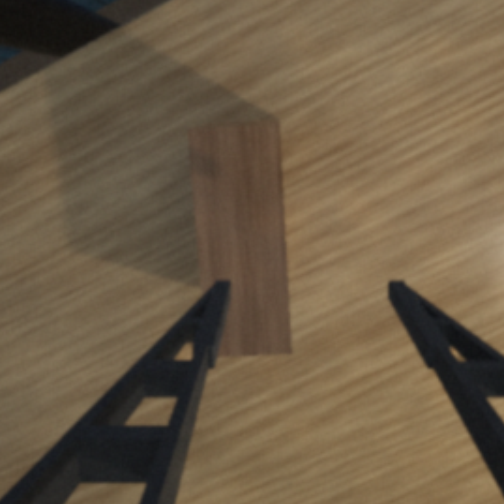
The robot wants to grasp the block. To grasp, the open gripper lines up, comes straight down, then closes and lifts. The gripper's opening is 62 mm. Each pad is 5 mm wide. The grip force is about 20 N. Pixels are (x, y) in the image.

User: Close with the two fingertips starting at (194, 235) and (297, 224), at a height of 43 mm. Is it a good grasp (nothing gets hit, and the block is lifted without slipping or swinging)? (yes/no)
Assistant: yes
